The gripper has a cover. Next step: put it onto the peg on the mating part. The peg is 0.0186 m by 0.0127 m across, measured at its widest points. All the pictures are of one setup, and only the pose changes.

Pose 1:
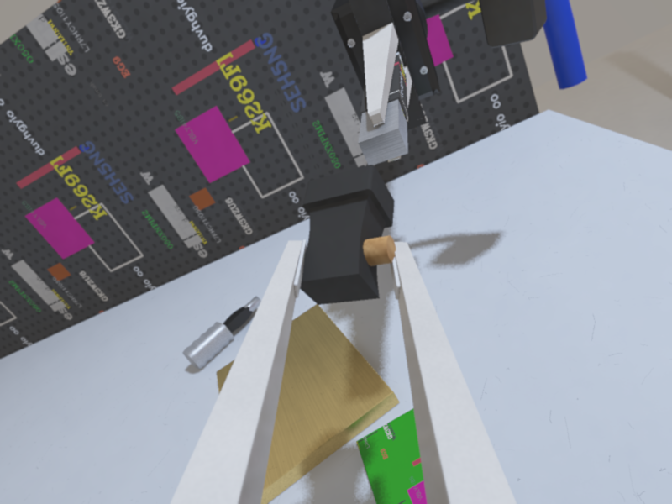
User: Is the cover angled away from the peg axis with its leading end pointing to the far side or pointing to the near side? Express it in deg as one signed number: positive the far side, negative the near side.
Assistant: -13
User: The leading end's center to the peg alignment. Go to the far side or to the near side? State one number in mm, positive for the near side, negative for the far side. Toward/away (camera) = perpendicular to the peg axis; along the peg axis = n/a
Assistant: 4.7
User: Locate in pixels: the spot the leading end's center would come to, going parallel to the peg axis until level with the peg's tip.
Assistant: (356, 155)

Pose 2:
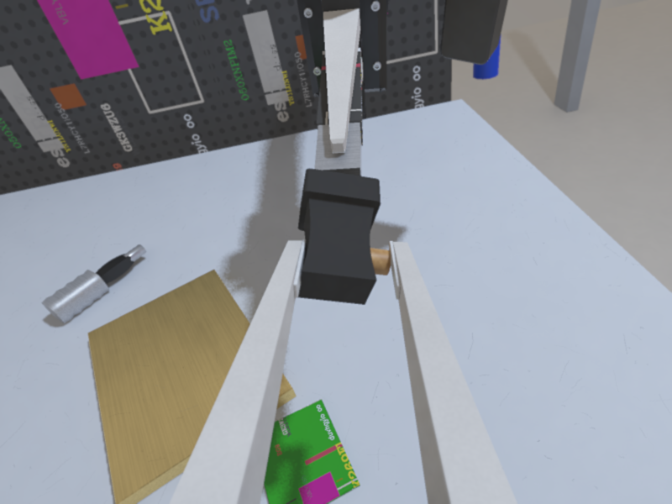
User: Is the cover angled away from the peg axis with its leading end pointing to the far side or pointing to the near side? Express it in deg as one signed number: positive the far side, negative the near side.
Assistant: 0
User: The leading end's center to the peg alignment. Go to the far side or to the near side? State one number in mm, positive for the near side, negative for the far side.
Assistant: 0.2
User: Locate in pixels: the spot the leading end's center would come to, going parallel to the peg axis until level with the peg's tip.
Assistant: (338, 180)

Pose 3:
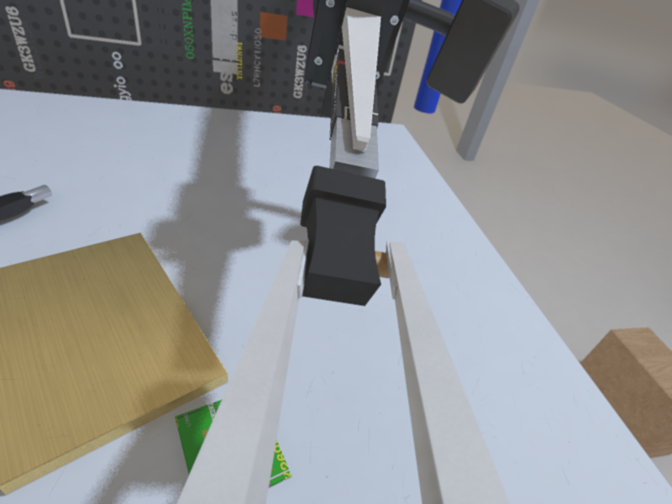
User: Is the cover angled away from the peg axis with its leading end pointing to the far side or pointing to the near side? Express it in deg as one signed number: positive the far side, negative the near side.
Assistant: -3
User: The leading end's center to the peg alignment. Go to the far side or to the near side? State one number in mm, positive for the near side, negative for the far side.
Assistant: -2.0
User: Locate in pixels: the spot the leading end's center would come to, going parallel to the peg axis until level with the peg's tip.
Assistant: (343, 173)

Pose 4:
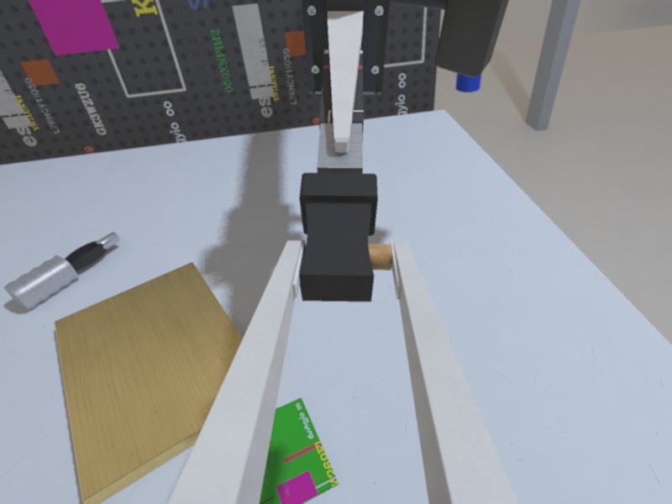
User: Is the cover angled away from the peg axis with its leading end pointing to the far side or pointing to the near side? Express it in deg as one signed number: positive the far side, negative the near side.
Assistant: 0
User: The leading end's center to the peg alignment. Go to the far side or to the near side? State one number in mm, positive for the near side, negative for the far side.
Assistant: 0.0
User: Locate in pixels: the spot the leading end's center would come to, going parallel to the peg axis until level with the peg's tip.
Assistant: (339, 179)

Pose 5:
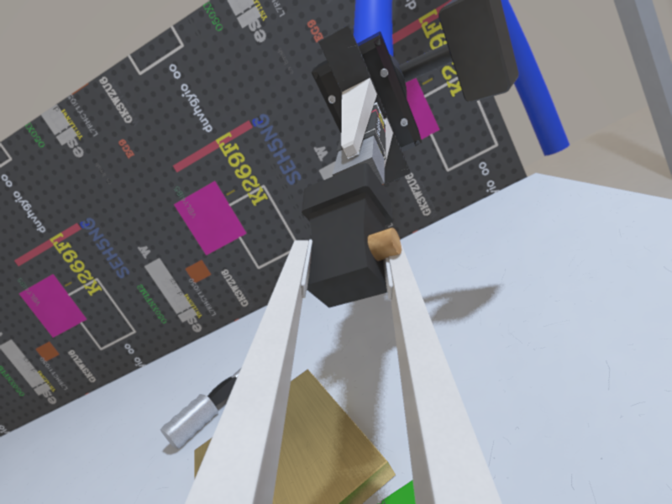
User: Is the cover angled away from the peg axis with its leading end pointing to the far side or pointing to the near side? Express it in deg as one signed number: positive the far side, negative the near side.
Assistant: -20
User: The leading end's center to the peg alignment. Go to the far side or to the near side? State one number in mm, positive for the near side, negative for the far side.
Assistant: 2.3
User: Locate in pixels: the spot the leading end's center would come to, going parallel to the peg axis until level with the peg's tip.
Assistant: (350, 182)

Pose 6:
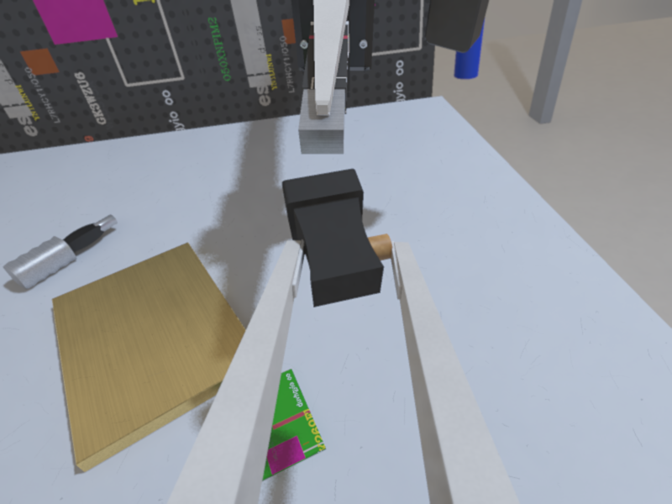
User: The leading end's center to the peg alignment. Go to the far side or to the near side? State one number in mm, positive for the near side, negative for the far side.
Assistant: 6.9
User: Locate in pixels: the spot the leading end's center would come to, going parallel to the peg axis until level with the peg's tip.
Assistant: (323, 155)

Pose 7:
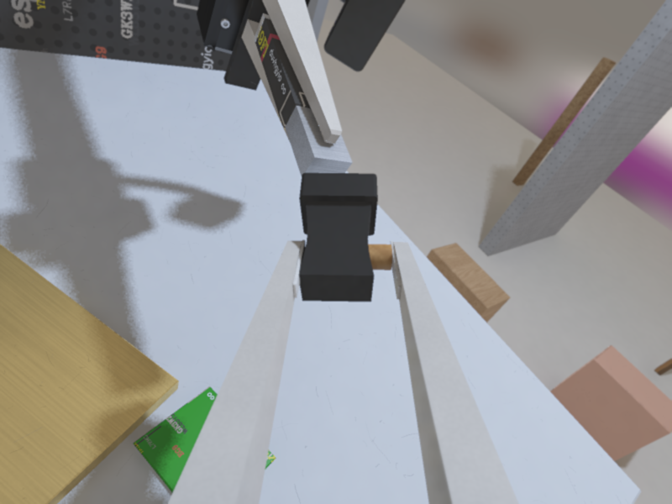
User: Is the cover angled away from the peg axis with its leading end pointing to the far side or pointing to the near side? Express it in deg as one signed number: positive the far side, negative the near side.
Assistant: 14
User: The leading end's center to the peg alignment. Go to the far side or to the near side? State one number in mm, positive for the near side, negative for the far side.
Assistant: -1.6
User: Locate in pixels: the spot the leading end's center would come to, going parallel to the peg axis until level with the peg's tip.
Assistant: (329, 167)

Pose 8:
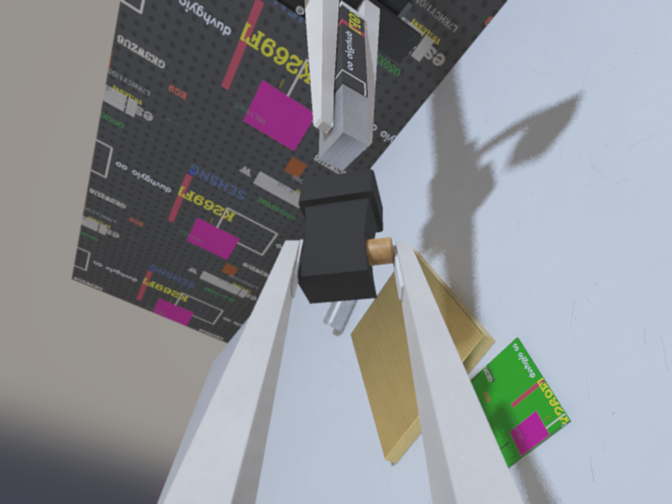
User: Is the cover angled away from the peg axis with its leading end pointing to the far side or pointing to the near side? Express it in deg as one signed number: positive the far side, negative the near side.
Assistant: 8
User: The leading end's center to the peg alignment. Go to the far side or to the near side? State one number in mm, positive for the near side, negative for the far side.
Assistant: 3.6
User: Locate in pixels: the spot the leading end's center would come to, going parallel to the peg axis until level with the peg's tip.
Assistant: (343, 158)
